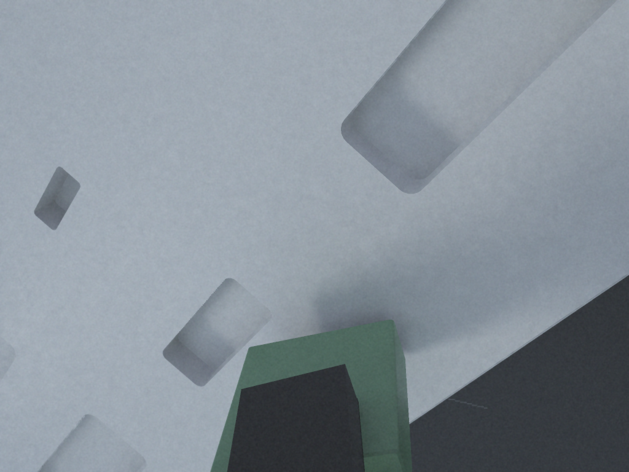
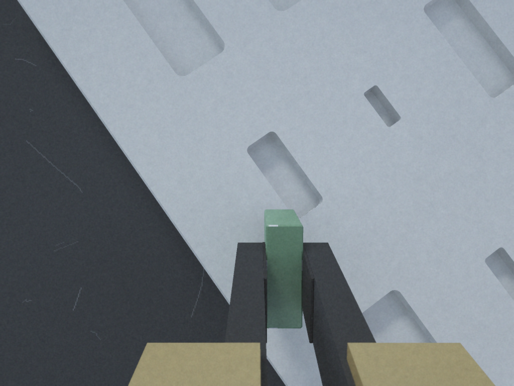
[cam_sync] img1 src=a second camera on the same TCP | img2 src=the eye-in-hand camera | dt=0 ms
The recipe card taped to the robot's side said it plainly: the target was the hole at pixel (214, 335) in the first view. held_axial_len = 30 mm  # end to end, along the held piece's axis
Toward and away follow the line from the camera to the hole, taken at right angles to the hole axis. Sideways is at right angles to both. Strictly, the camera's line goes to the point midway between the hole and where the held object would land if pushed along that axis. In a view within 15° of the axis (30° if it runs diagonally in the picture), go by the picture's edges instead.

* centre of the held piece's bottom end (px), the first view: [326, 353]
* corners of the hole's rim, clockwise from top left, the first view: [229, 274], [275, 314], [200, 389], [159, 353]
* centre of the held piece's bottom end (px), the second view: [279, 251]
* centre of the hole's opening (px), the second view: [284, 174]
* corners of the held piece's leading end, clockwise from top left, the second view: [264, 209], [294, 209], [293, 293], [264, 293]
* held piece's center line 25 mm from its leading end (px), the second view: [283, 272]
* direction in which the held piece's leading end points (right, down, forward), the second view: [0.00, -0.10, 1.00]
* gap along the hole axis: 4 mm
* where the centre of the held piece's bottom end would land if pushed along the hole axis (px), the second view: [277, 252]
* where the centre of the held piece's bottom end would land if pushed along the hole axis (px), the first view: [333, 340]
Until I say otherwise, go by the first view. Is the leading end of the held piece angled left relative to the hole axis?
yes
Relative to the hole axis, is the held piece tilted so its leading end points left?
yes
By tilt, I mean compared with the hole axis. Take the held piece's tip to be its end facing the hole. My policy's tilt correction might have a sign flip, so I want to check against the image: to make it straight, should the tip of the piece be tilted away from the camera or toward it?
The tip should be tilted toward the camera.
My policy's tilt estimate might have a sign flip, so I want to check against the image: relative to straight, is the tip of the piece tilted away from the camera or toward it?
The tip is tilted away from the camera.
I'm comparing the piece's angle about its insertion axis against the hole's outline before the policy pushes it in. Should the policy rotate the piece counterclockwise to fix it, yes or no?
Yes.
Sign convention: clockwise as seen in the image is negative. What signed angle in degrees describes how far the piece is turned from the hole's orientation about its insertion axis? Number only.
-35
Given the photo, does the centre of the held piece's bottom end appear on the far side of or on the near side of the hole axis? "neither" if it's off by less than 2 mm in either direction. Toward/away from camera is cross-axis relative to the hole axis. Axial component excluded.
near side
